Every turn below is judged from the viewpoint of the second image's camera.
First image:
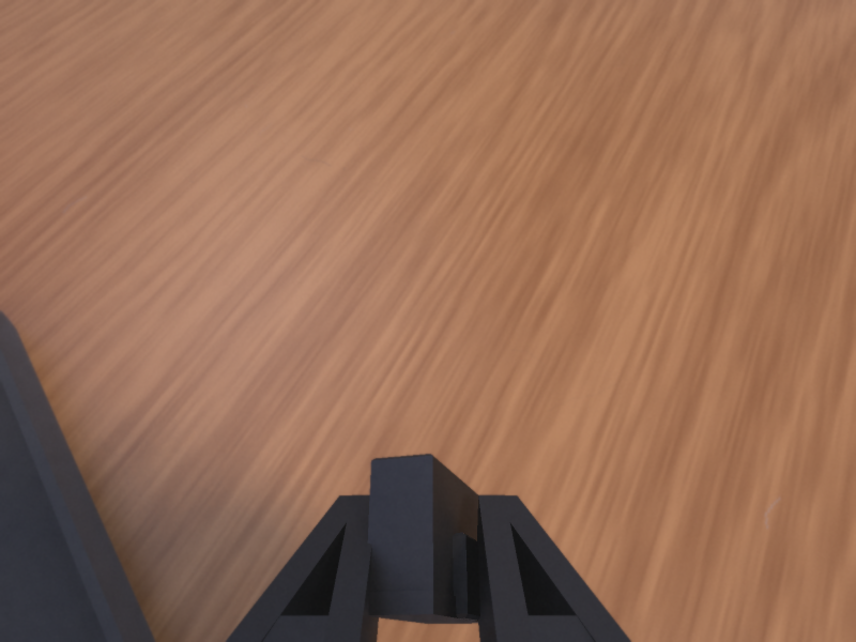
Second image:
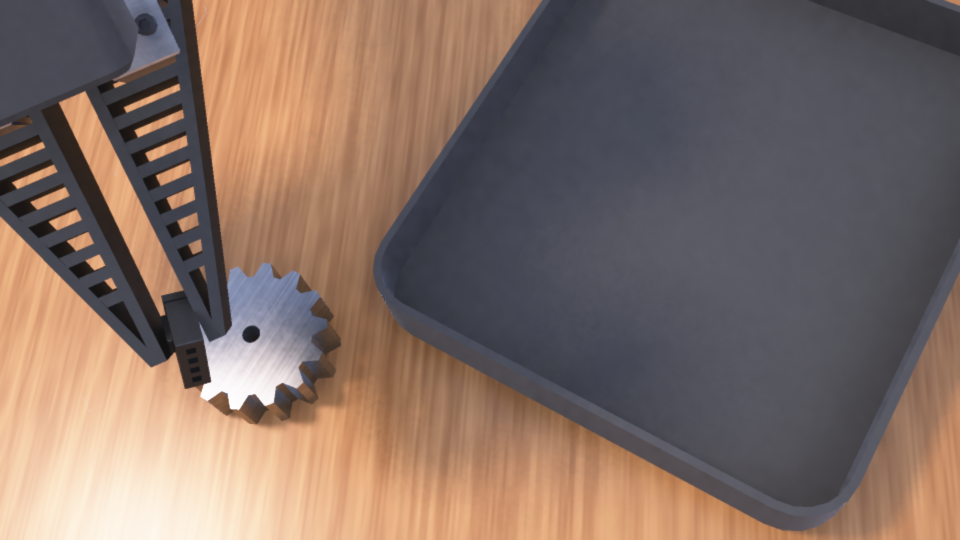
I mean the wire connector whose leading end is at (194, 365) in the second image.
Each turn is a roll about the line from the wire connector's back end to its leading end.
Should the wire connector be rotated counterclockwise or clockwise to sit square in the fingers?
counterclockwise
